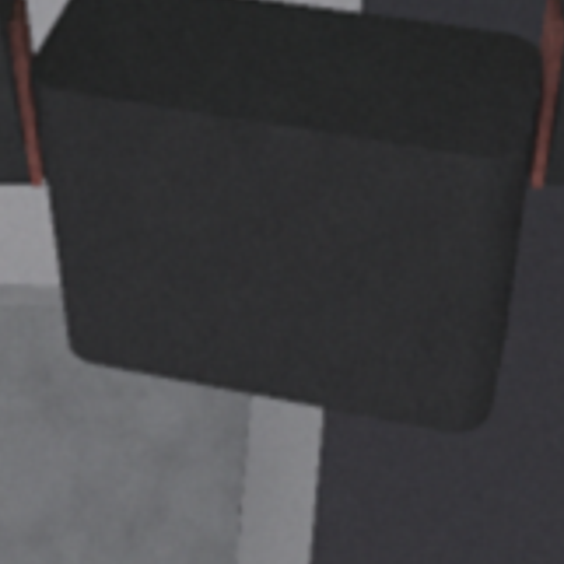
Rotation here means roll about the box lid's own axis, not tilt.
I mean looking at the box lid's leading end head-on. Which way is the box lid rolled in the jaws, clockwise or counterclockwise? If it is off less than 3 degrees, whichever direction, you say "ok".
Counterclockwise
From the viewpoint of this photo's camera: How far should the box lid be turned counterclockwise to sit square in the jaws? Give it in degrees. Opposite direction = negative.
14
